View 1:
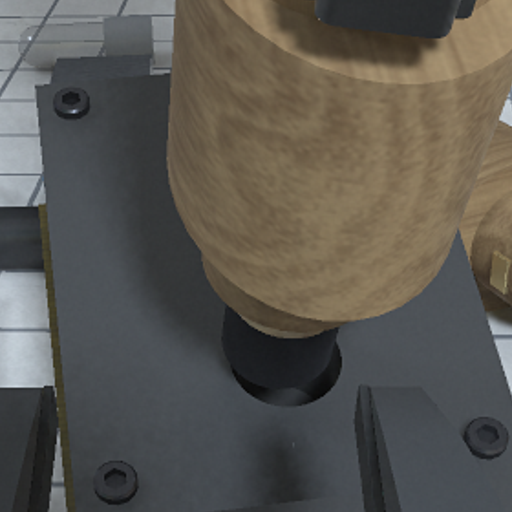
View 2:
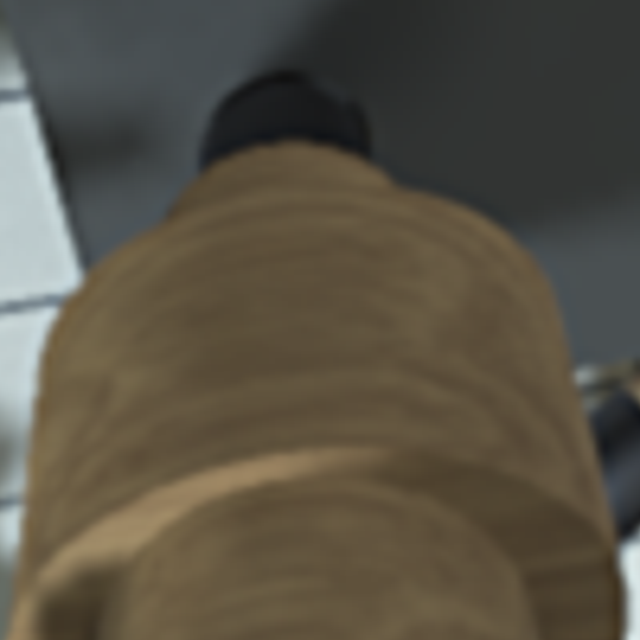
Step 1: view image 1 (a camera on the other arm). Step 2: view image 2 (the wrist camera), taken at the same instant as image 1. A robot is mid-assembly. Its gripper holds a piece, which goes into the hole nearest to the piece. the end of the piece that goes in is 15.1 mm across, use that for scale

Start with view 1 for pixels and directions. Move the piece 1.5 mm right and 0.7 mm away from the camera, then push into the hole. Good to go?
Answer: Not yet. Swing the piece's back end 3° left, pivoting on its leading end. Then make that move, and slide it straight in.
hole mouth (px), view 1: [285, 359]
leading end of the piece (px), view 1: [276, 344]
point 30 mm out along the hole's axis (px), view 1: [302, 215]
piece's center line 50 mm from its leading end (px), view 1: [335, 56]
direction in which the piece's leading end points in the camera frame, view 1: [-0.07, 0.51, 0.86]
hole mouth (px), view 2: [287, 148]
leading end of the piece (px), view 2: [282, 153]
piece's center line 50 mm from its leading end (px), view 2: [305, 499]
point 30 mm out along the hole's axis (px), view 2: [298, 311]
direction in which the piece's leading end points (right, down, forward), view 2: [0.00, -0.55, 0.83]
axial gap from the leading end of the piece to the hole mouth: 4.3 mm
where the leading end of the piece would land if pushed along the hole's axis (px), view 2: [281, 133]
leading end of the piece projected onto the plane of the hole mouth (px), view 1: [274, 362]
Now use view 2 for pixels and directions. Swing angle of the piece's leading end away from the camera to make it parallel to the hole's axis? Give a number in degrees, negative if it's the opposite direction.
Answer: +3
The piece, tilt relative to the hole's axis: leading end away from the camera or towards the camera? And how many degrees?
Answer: towards, 3°
